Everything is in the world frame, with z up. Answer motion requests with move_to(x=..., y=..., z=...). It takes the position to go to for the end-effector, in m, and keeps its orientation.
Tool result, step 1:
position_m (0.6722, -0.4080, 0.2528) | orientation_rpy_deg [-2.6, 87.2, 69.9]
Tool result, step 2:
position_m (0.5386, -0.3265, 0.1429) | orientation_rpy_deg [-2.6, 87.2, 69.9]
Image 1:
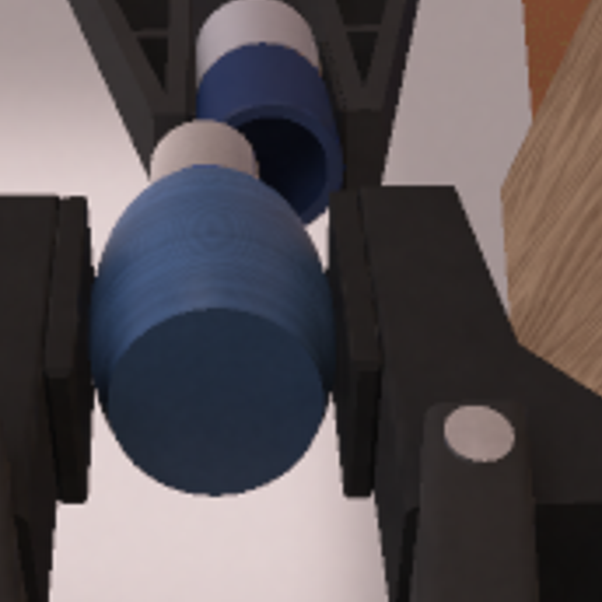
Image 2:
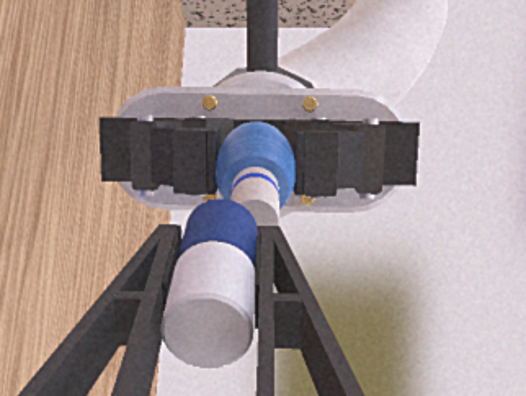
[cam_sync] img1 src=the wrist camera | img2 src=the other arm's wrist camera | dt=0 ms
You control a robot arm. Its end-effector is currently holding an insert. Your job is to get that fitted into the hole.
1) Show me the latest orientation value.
[-2.6, 87.2, 69.9]
